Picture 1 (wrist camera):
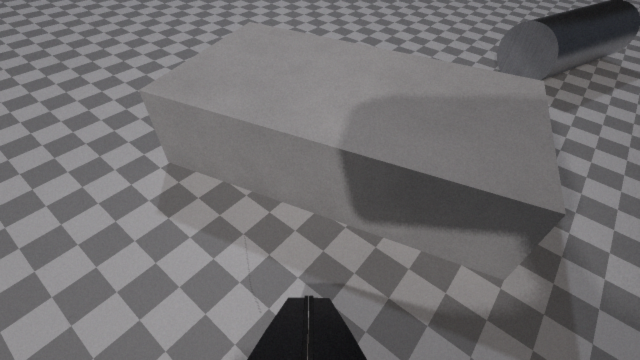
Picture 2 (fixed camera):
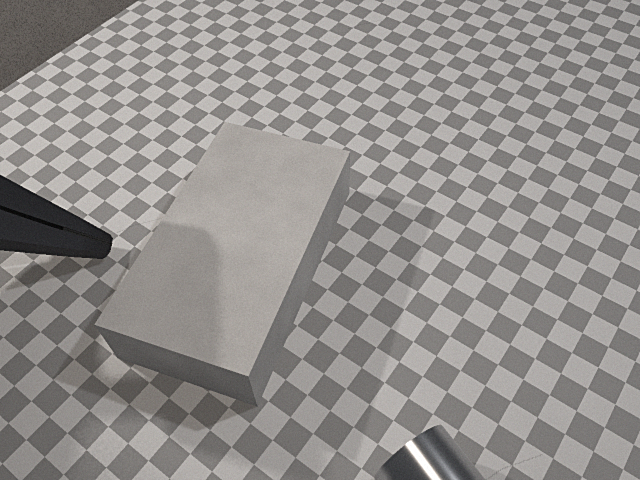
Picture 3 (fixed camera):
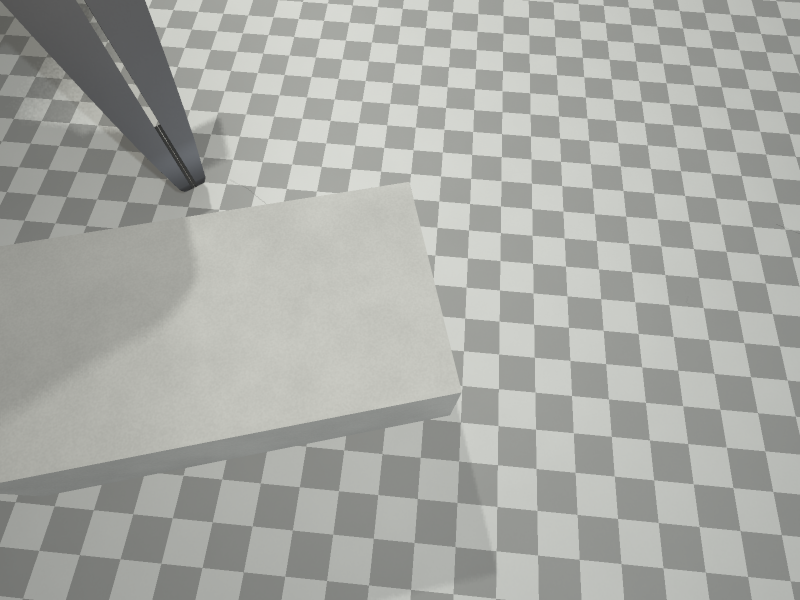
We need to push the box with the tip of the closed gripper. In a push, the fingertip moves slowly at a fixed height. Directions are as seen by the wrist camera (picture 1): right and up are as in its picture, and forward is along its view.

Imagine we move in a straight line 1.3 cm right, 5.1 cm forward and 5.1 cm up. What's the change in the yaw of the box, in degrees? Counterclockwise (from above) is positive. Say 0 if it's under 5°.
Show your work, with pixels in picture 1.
The push goes from [308, 307] to [339, 158].
In picture 1, it goes mostly up.
The center of mass is at [349, 122]. Projected to the push's height, it's at [346, 145].
The push's line passes through the center of mass.
Pushing up, through the center of mass, slides it with almost no turn.
Answer: 0

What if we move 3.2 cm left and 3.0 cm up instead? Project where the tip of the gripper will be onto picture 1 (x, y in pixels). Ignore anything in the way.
[207, 213]

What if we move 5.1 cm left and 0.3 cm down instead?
[147, 318]
